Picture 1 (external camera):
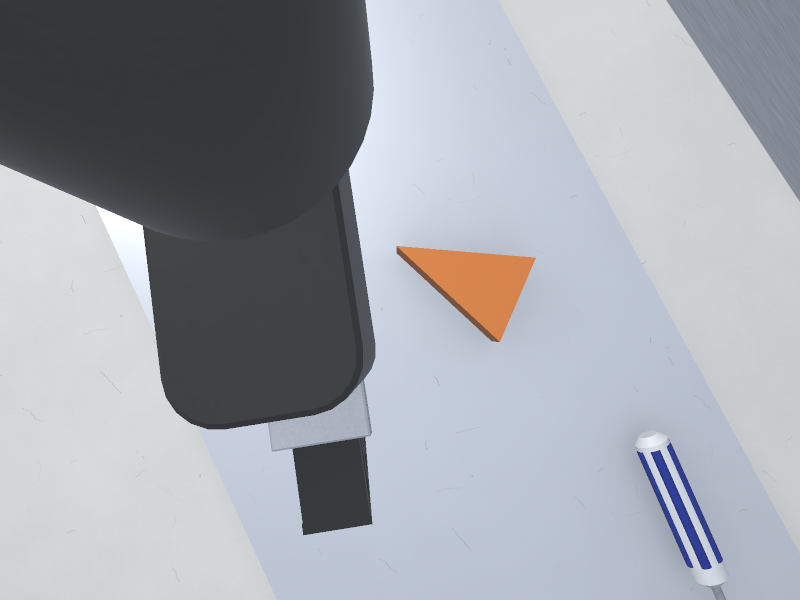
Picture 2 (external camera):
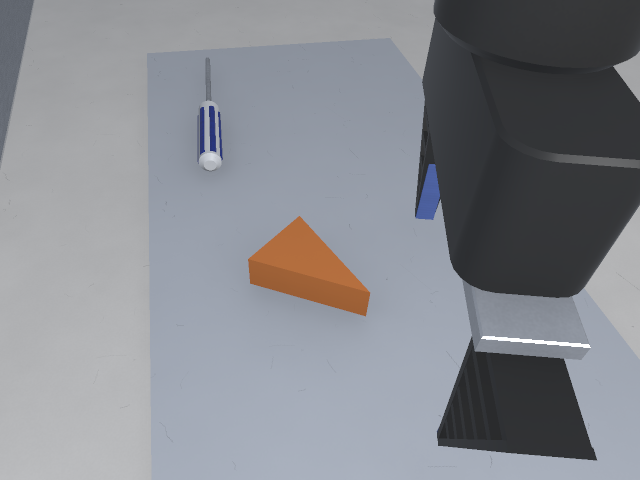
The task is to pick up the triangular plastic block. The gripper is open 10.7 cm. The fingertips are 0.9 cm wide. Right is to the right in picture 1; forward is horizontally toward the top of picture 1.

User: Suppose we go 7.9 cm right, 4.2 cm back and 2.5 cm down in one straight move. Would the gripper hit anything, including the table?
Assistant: Yes
